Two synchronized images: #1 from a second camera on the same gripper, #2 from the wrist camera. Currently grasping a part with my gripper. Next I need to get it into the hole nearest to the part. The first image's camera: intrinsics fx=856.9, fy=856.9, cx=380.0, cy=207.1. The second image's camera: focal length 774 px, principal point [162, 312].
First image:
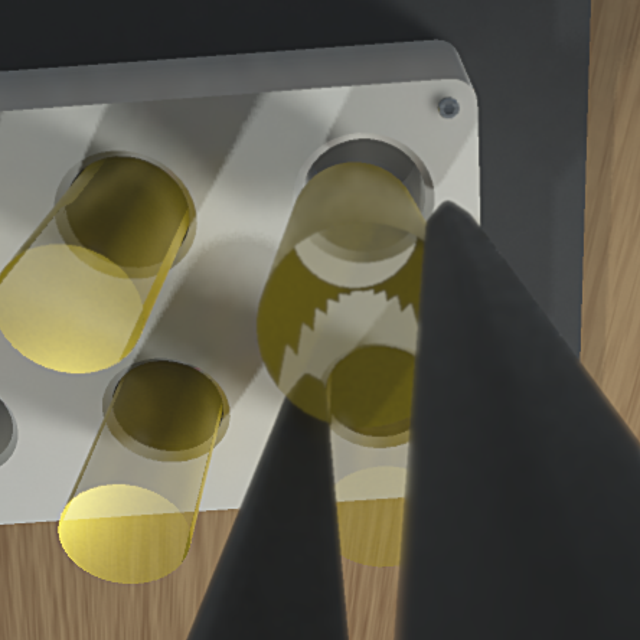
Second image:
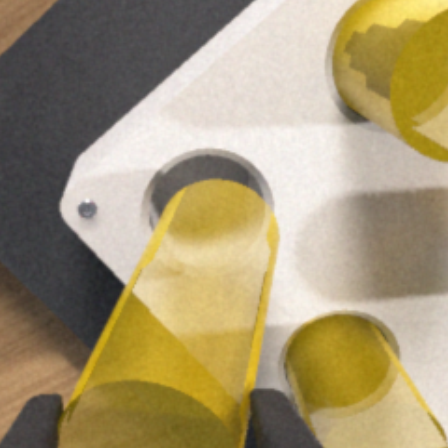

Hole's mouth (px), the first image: [364, 200]
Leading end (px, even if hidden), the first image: [354, 224]
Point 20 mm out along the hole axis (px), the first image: [364, 244]
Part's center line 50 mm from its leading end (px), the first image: [360, 291]
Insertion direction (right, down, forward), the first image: [-0.02, -0.40, 0.91]
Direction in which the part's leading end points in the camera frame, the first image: [-0.04, -0.15, 0.99]
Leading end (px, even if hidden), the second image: [219, 234]
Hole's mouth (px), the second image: [207, 214]
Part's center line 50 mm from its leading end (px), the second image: [170, 382]
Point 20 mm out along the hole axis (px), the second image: [215, 245]
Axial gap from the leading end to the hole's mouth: 10 mm
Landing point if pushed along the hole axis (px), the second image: [215, 219]
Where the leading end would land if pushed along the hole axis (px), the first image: [355, 203]

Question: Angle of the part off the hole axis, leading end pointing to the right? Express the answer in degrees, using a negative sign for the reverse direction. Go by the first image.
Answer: -1

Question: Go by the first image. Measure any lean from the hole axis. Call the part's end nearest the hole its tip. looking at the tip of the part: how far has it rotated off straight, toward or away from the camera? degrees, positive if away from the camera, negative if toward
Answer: +15°

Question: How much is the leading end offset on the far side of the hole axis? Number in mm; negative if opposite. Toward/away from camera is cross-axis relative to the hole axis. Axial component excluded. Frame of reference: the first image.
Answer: 1

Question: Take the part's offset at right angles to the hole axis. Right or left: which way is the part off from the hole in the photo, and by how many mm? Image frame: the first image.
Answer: Left, 2 mm

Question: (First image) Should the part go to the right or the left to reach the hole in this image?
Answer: The right

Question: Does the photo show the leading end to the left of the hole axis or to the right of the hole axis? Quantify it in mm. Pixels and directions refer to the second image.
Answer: Right, 1 mm

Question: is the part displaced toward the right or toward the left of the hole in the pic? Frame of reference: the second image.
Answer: toward the right
